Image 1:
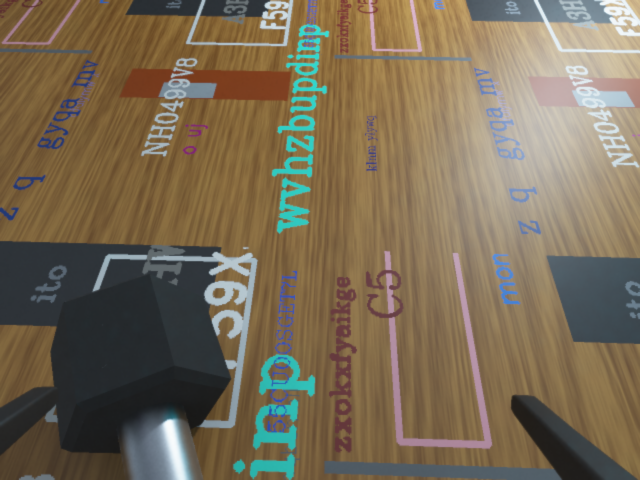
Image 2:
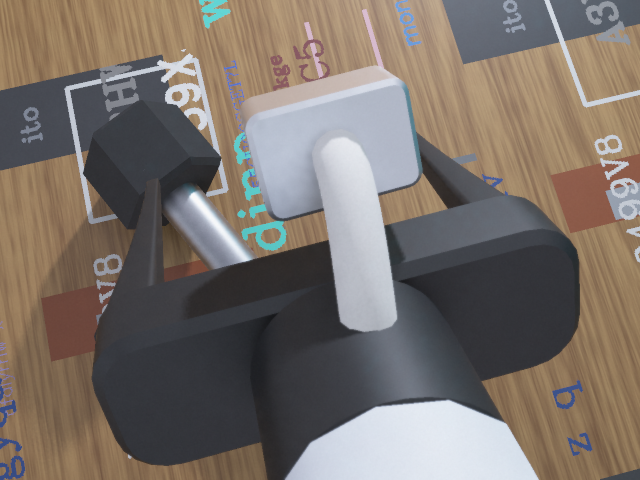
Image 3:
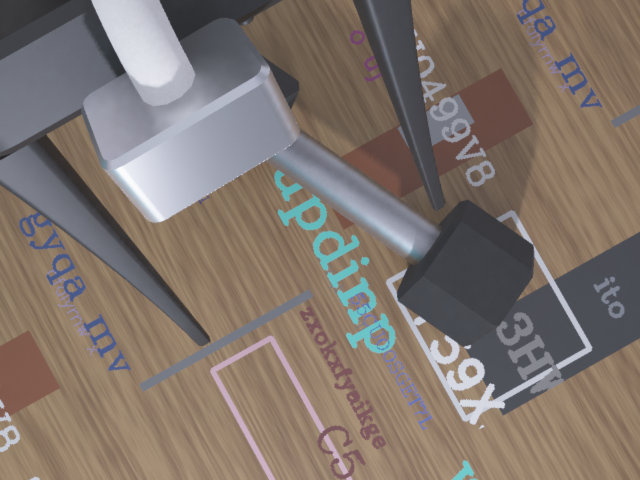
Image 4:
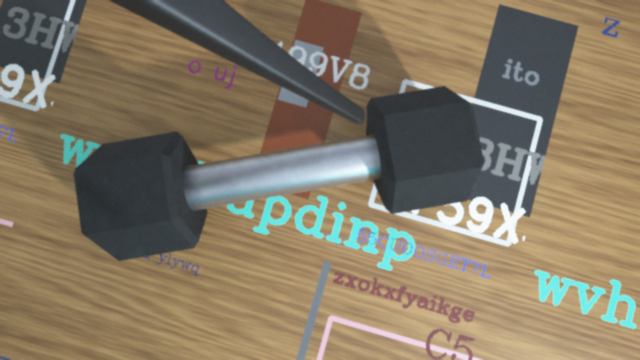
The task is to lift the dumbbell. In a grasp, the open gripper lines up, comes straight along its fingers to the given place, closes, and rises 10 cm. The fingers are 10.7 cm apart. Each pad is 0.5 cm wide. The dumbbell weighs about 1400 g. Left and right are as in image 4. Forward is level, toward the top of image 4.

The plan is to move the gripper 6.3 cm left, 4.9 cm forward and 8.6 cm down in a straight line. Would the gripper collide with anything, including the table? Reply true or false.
true
